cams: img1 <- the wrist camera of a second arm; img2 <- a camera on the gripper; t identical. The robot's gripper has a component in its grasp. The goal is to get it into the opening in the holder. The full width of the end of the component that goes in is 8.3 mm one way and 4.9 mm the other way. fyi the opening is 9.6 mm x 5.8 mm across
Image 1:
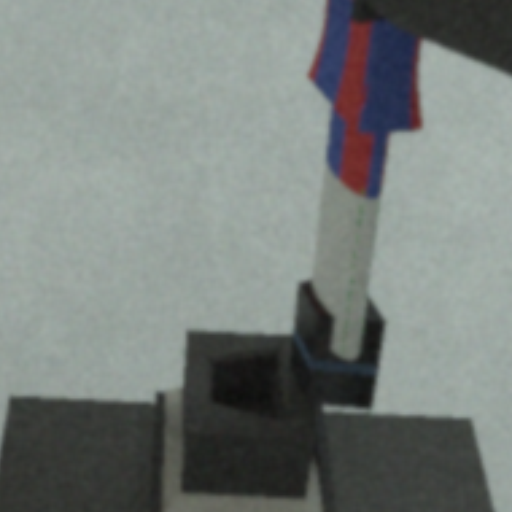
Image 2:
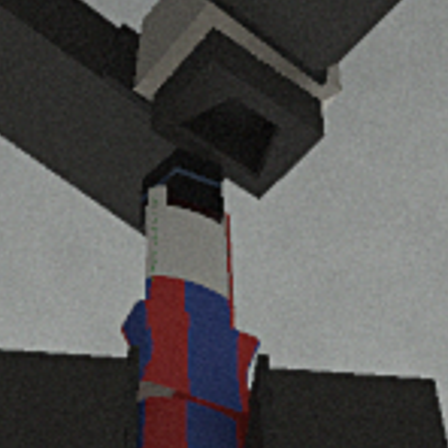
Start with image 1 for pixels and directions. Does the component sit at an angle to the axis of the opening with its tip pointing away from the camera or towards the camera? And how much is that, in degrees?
Towards, 2 degrees
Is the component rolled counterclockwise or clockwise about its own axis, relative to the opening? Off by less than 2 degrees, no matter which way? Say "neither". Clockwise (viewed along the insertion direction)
Counterclockwise
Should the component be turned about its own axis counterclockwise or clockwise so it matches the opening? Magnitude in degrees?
Clockwise, 12 degrees
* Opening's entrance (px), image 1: (247, 380)
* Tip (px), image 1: (326, 384)
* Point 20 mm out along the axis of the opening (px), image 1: (270, 161)
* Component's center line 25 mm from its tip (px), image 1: (363, 91)
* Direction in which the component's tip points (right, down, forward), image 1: [-0.01, 0.84, 0.54]
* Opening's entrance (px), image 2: (236, 132)
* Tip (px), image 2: (189, 173)
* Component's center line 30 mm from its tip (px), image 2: (190, 382)
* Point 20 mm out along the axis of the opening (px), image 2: (235, 260)
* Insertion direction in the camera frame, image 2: [0.09, -0.66, 0.75]
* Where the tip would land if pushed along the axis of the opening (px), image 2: (189, 168)
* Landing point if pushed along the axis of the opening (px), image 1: (325, 392)
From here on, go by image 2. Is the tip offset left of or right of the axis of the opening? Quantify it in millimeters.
Left, 5 mm
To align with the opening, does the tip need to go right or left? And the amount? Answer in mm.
Right, 5 mm
